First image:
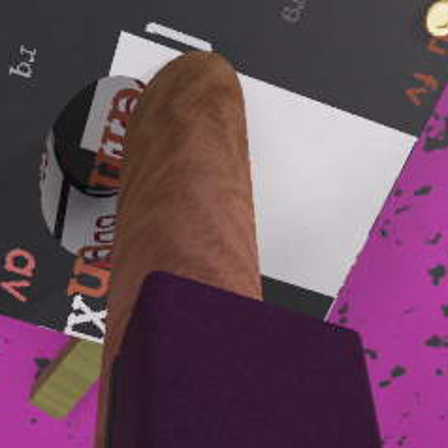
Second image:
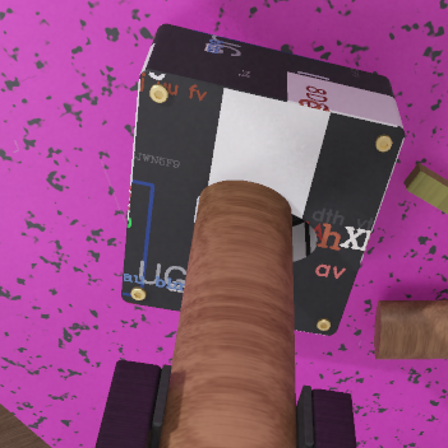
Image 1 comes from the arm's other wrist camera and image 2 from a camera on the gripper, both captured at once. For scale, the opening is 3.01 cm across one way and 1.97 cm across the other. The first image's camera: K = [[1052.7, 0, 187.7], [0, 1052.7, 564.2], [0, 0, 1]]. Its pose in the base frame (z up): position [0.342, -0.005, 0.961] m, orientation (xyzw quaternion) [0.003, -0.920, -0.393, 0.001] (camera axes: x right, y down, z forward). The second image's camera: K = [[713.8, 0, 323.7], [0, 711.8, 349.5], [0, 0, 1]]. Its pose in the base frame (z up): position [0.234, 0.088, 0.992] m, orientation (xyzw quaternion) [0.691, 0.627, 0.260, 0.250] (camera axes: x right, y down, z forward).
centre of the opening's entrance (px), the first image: [105, 172]
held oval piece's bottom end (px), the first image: [182, 143]
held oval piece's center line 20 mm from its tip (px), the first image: [181, 208]
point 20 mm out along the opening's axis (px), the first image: [98, 239]
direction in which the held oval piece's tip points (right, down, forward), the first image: [0.00, -0.72, 0.69]
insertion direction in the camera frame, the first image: [0.00, -0.72, 0.69]
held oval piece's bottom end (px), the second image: [245, 206]
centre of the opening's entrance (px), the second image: [269, 236]
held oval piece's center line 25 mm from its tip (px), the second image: [242, 255]
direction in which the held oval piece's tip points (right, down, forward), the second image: [-0.04, -0.67, 0.74]
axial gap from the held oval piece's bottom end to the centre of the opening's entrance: 1.3 mm
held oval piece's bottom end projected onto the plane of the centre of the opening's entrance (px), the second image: [246, 204]
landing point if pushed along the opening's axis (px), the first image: [182, 139]

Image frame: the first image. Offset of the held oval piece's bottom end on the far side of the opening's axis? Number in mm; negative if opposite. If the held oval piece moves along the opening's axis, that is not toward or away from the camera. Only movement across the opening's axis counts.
-6.3

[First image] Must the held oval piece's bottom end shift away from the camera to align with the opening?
yes

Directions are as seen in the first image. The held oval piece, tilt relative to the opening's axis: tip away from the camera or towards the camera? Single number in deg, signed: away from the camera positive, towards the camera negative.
0.0

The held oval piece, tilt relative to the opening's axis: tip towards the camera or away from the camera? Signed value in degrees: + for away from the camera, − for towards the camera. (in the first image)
0.0
